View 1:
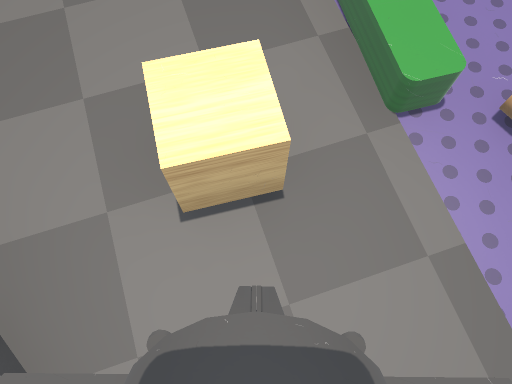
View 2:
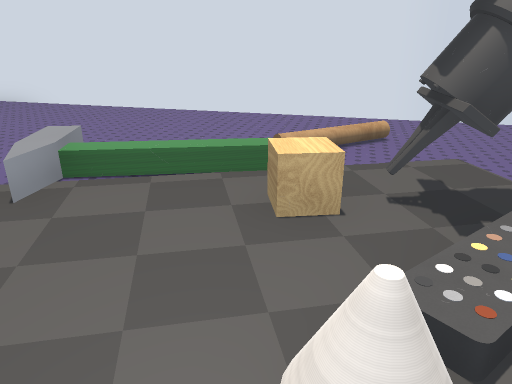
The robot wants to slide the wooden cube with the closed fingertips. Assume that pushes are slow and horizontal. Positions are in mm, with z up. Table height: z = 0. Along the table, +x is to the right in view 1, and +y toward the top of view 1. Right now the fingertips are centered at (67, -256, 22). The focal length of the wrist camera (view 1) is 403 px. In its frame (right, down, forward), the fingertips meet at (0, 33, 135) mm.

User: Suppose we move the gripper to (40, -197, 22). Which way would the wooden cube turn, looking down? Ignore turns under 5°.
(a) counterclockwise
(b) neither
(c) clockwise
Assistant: c

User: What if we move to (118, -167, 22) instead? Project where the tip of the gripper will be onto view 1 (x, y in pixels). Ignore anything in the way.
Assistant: (378, 73)
